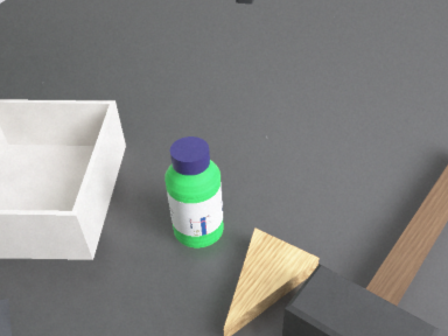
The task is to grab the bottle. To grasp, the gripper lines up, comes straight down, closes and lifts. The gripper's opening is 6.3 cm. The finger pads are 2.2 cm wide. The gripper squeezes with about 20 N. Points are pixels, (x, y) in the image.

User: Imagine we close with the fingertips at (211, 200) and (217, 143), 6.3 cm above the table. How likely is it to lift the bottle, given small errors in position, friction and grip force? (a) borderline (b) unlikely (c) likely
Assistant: a
